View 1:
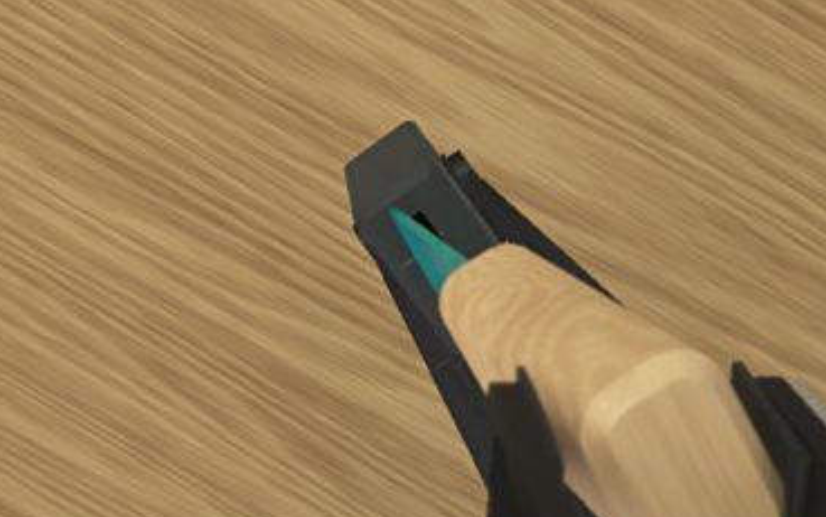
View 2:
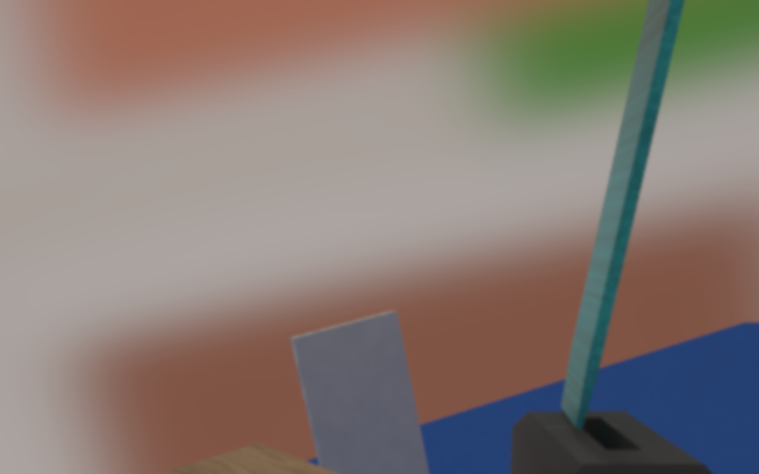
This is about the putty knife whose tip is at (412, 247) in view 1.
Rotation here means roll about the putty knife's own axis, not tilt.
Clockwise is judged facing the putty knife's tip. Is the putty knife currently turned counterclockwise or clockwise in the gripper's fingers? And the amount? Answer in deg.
29° clockwise
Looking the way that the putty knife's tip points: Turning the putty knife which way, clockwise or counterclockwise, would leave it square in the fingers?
Clockwise
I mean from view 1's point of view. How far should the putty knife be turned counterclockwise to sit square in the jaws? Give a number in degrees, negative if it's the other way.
-29
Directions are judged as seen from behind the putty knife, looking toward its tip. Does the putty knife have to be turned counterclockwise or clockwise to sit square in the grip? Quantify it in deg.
29° clockwise
